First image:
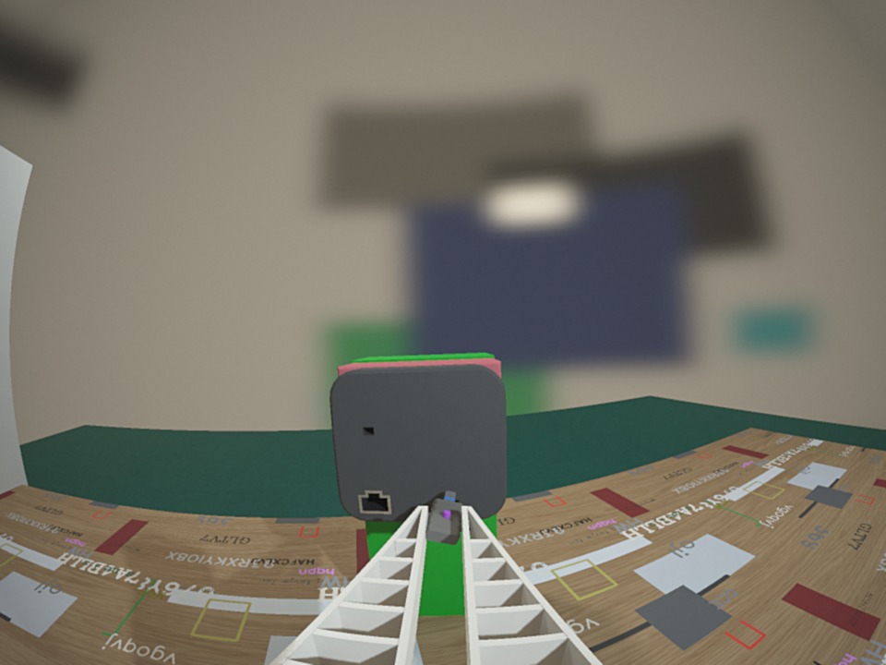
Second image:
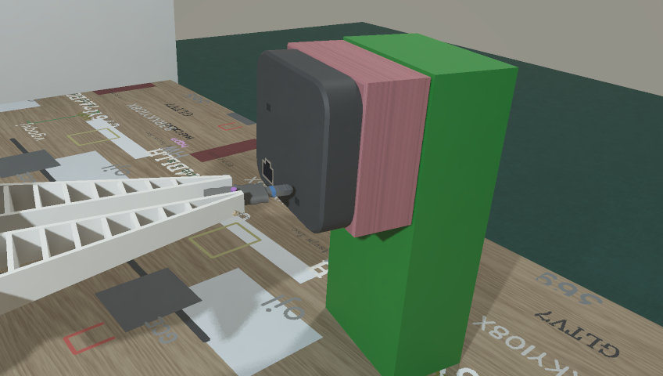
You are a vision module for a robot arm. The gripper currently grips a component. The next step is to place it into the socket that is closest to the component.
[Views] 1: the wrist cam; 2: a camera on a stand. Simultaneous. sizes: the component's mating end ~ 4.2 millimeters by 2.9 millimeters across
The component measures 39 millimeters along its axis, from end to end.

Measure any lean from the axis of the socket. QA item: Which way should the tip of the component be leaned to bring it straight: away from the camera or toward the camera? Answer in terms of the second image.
The tip should be leaned 4° away from the camera.
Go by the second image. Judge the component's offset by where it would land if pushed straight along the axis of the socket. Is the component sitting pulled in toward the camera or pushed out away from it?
Pulled in toward the camera, 2.0 mm.
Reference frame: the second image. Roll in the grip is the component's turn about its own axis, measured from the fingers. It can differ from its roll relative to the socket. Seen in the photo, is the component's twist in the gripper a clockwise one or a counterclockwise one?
It's a clockwise twist.
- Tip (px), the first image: (450, 493)
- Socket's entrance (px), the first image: (453, 503)
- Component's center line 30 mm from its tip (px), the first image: (444, 525)
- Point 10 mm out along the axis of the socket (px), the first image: (454, 513)
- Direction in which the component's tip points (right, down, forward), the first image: [0.09, 0.02, 1.00]
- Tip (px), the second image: (292, 189)
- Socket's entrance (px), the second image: (297, 201)
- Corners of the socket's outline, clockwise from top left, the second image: (294, 195), (299, 200), (299, 207), (294, 202)
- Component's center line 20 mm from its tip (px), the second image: (249, 194)
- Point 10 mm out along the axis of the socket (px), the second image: (276, 205)
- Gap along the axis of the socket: 2.1 mm
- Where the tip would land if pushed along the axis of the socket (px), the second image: (296, 188)
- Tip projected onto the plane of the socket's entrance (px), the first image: (450, 491)
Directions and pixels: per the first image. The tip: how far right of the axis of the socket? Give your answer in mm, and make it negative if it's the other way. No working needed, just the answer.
-1.2
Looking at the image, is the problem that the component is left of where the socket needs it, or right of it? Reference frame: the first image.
It's left of it.
